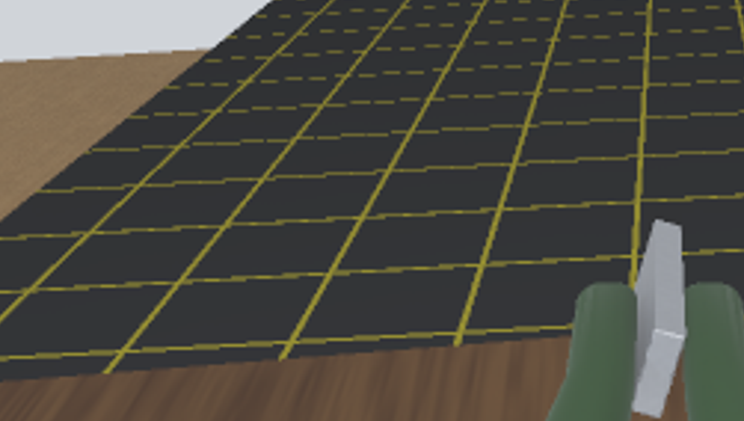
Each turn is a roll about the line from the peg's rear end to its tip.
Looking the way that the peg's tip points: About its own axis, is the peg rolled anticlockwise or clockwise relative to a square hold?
Clockwise
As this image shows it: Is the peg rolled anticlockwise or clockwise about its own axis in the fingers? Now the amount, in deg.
Clockwise, 16 degrees
